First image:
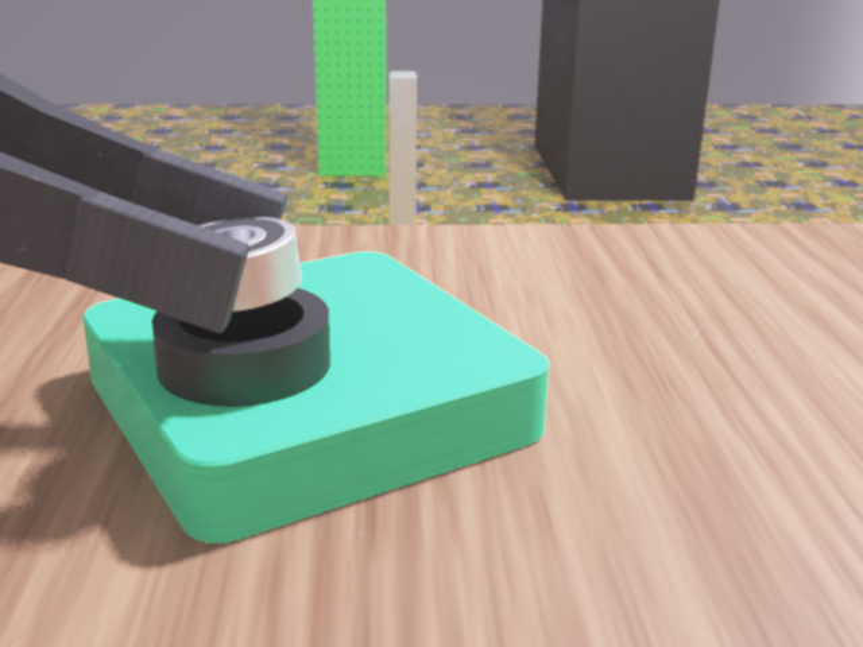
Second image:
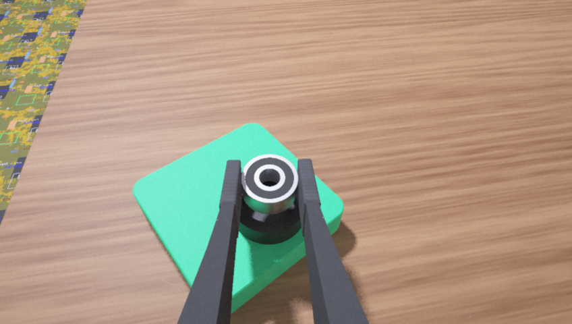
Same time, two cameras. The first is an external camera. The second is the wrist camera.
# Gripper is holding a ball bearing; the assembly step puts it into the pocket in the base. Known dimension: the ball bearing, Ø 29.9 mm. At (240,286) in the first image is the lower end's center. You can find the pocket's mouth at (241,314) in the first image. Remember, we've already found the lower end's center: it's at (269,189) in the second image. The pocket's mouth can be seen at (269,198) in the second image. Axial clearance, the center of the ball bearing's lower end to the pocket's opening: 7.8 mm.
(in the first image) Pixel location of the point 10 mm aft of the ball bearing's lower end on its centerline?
(233,247)
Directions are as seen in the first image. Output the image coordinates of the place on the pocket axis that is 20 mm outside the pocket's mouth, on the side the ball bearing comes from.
(236,238)
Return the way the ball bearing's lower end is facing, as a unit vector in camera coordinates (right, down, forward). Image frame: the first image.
[0.09, 0.91, 0.41]
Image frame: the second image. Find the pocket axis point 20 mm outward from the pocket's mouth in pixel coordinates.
(268,176)
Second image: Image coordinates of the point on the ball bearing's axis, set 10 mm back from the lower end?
(269,180)
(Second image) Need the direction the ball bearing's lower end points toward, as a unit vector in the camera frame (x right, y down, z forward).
[-0.04, 0.57, 0.82]
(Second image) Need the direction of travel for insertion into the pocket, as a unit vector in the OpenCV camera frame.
[-0.02, 0.65, 0.76]
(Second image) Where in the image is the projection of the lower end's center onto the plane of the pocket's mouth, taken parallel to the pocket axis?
(269,197)
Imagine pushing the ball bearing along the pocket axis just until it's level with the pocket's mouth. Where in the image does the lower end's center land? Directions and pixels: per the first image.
(242,315)
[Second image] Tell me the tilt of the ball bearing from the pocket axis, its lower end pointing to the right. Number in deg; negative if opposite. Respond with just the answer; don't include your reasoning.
-1
